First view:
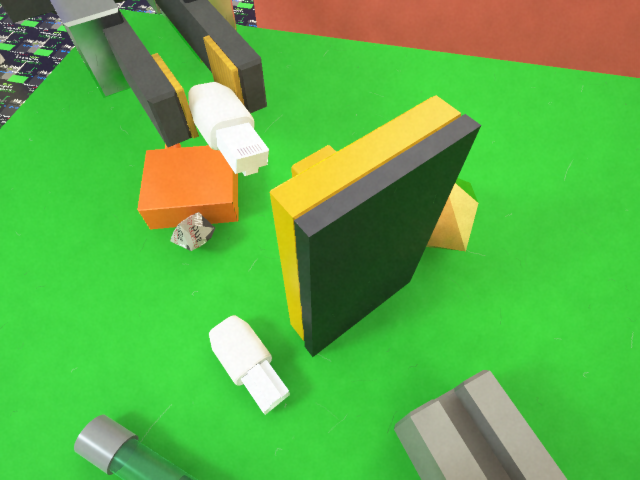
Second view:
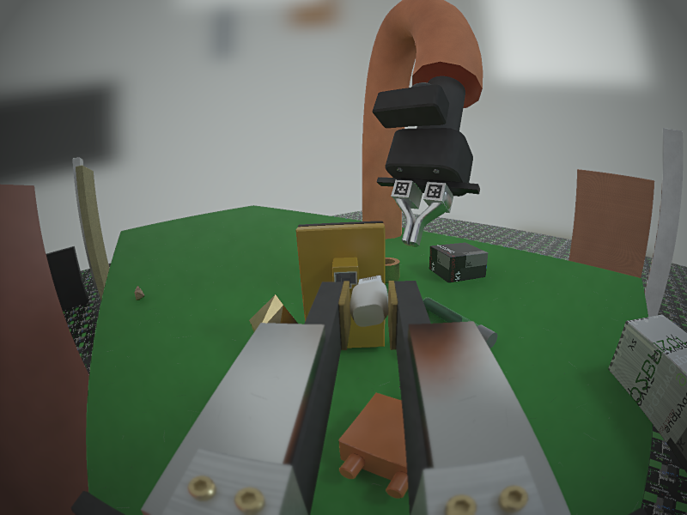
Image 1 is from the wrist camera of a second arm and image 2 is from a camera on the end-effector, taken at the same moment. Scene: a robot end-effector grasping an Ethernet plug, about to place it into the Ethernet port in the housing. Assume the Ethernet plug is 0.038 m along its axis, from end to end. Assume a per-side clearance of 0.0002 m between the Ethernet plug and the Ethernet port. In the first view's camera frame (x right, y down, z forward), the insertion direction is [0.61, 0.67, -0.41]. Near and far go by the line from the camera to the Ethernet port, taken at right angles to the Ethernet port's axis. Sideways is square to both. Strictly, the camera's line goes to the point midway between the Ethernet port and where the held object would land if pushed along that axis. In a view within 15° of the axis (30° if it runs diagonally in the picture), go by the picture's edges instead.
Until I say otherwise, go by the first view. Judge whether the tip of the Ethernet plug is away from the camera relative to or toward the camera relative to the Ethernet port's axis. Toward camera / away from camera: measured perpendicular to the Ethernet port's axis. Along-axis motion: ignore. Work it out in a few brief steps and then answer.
The first view: tip at (252, 162), Ethernet port at (310, 170)
The second view: tip at (371, 282), Ethernet port at (345, 278)
Let g be the gap along the axis, d the offset away from the first view's camera, and s the offset to the right in the first view
s ≈ -11.8 mm
In the first view it looks 15.1 mm out along the axis: 0.85 g - 0.53 d - 0.03 s = 15.1
In the second view it looks 2.4 mm out along the axis: 0.36 g + 0.86 d - 0.35 s = 2.4
Solving: g = 12.8 mm, d = -7.4 mm
=> Toward
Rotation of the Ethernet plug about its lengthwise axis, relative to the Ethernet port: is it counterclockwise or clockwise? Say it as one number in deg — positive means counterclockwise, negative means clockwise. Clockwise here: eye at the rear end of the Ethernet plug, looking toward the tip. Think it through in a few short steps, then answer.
Across its tip, its midline runs from (236, 166) to (268, 157)
Matched to the Ethernet port, that would run from (236, 169) to (268, 155)
So it's rolled about 11° counterclockwise
=> 11
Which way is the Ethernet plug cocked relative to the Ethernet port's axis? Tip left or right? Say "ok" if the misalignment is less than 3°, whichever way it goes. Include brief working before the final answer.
Tip at (252, 162)
30 mm back along its center line: (214, 108)
If it were straight, that would be at (206, 111)
The difference has a component of 8.4 px right
At about 2.82 px/mm, that's 8.4 / 2.82 = 3.0 mm
Its rear end leans asin(3.0 / 30) = 6° that way, so its tip points left
=> Left
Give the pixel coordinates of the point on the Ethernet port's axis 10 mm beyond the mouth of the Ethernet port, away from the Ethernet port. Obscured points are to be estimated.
(292, 152)
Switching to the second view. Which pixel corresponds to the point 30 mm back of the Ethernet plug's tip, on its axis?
(369, 307)
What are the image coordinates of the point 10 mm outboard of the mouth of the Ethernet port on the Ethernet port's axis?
(345, 285)
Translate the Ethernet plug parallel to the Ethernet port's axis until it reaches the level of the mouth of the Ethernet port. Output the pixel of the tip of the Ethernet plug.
(369, 274)
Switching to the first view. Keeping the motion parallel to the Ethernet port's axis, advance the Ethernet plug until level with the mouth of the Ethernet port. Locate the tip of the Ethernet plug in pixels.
(275, 186)
